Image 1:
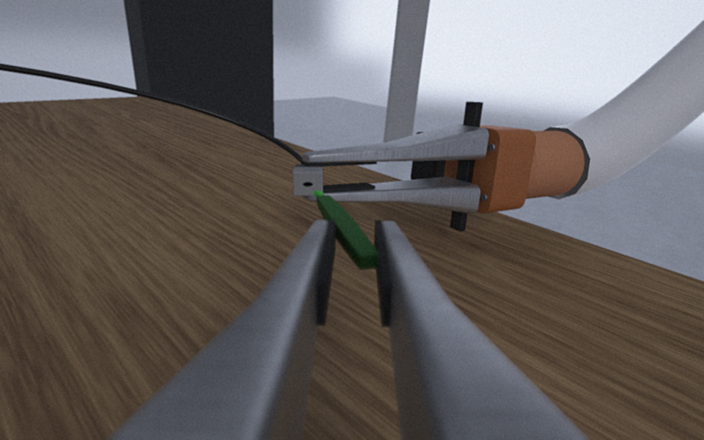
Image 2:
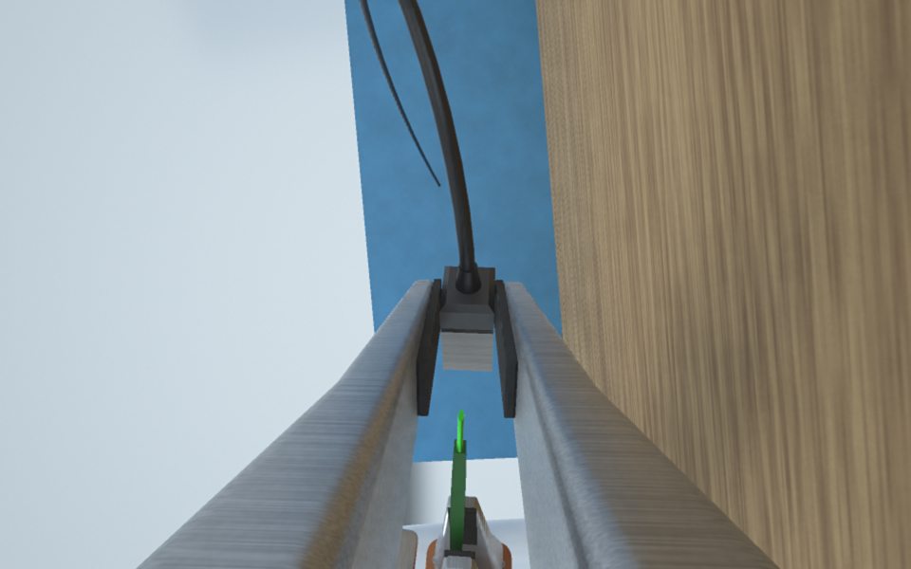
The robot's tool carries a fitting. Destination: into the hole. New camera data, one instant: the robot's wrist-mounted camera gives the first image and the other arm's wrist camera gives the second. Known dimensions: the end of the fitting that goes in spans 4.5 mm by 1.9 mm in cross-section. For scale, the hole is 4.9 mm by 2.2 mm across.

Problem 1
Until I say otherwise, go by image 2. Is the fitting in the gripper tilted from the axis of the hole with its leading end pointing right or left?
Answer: Right
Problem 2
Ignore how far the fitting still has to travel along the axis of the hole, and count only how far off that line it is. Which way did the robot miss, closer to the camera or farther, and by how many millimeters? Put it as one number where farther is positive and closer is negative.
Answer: -5 mm
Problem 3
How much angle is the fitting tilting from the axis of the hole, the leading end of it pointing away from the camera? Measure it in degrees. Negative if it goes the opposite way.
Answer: 10
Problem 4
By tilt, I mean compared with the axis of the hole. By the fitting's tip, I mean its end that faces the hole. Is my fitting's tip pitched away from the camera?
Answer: Yes.
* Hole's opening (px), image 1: (307, 184)
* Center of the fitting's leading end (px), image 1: (317, 192)
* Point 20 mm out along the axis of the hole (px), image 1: (306, 194)
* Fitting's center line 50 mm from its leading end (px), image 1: (341, 223)
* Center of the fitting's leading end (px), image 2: (461, 415)
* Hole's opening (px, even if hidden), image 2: (469, 347)
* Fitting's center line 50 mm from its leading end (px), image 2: (457, 510)
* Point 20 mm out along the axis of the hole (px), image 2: (469, 389)
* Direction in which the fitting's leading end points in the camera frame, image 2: [0.02, -0.82, -0.58]
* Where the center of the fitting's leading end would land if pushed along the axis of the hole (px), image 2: (459, 363)
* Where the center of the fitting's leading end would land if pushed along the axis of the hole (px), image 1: (318, 180)
